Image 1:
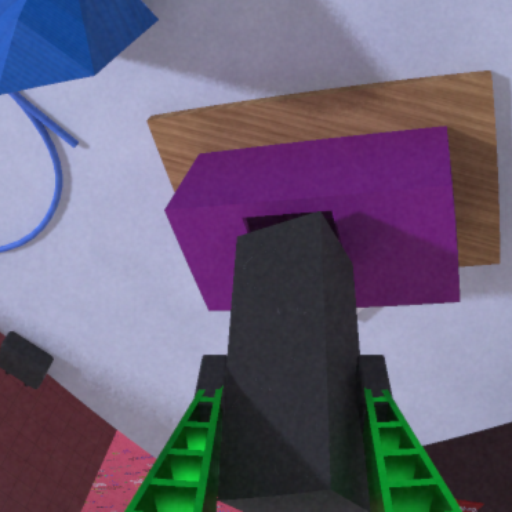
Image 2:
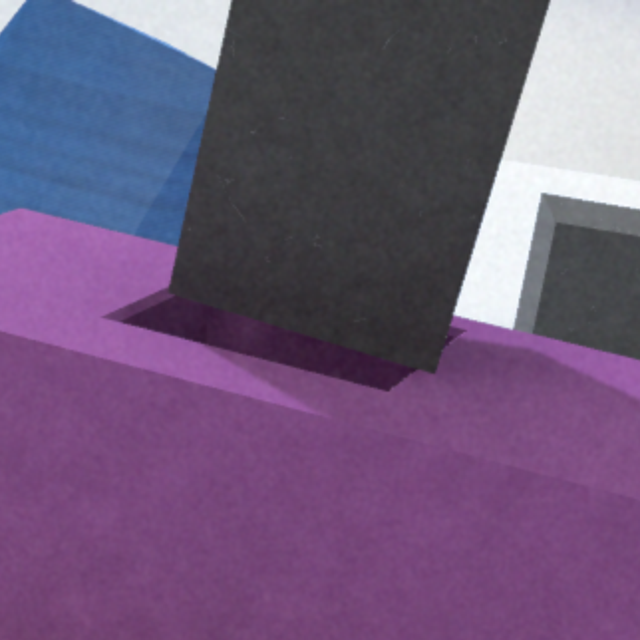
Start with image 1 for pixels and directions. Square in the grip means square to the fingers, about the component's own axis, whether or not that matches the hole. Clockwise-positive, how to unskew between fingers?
+25°

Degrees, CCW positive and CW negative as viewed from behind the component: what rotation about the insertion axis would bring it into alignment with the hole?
-10°

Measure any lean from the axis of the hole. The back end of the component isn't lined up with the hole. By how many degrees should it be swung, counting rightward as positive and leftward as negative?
-12°

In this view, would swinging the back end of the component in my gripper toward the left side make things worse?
No

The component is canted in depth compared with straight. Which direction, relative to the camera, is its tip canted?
Toward the camera

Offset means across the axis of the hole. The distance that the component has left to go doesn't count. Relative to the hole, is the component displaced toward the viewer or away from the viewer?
Toward the viewer

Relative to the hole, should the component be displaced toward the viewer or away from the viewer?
Away from the viewer

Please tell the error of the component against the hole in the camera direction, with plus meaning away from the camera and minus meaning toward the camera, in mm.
-5.3 mm
